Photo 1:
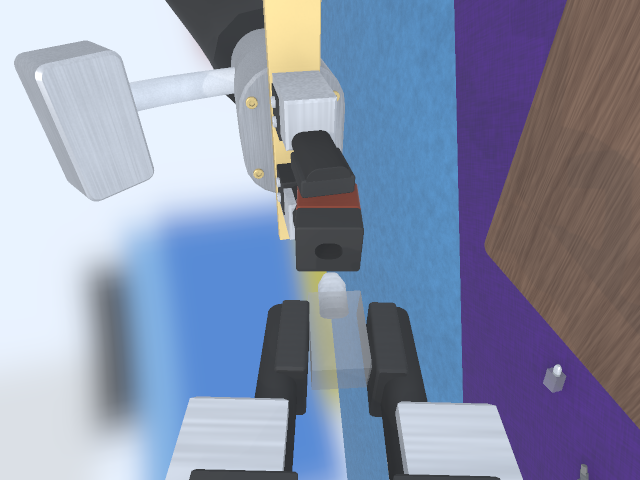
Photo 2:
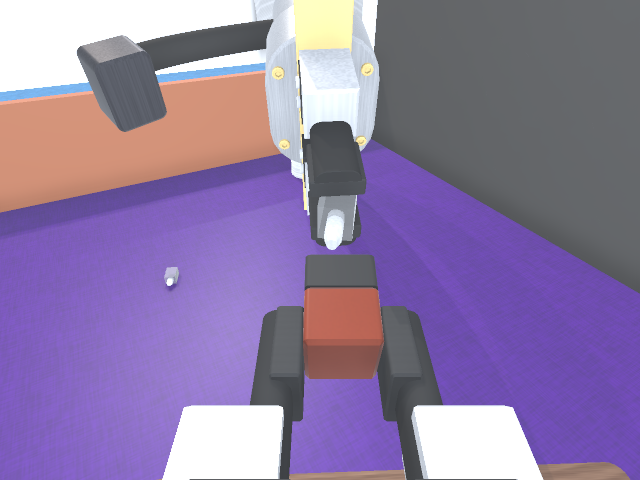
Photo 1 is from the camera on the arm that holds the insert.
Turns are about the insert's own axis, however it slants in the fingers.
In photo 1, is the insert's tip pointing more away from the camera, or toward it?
away

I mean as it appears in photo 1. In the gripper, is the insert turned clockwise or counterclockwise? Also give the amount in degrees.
0°

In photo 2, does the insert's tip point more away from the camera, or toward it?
toward
